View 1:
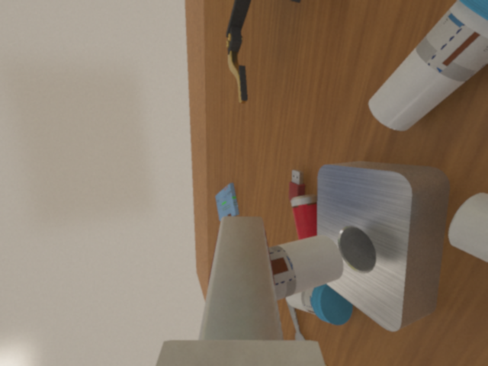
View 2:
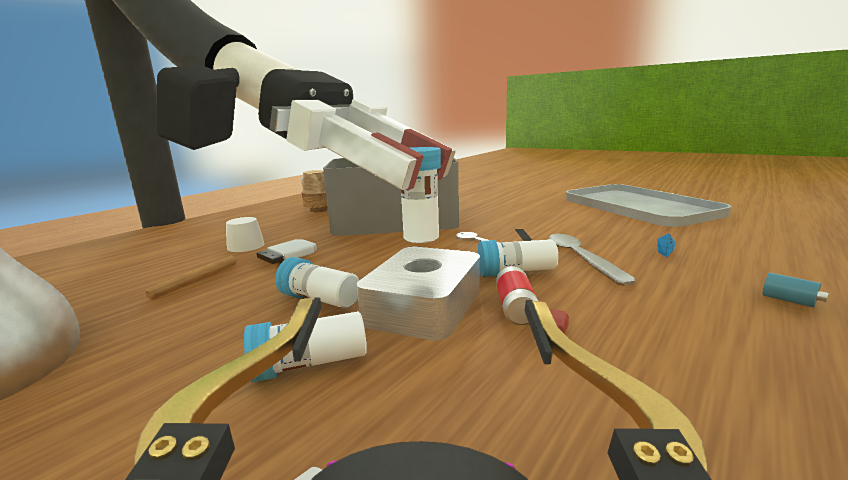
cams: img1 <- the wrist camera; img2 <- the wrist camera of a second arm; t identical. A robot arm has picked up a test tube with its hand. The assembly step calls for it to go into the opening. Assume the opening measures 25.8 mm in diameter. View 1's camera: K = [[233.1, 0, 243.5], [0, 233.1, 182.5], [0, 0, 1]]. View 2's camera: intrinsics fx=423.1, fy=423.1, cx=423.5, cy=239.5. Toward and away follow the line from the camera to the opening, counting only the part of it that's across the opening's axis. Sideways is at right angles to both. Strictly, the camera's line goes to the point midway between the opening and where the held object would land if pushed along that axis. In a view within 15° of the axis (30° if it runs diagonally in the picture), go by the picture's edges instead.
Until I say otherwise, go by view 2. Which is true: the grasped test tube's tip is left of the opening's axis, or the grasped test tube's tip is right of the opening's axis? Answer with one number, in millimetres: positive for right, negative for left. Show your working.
Tip at [421, 237], opening at [422, 265]
Gap along the axis ≈ 20.3 mm
Pushed straight in, it lands at [422, 265]
Its miss has a component of 0.0 px left
Scale that way ≈ 1.41 px/mm
Offset = 0.0 / 1.41 = 0.0 mm
Final answer: 0.0
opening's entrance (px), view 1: [355, 249]
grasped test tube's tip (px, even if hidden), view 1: [328, 256]
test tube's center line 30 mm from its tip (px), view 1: [281, 270]
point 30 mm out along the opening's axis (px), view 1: [313, 261]
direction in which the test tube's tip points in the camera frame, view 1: [0.92, -0.11, 0.37]
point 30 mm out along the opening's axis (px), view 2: [420, 224]
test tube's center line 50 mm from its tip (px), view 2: [418, 165]
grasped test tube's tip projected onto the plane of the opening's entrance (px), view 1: [355, 248]
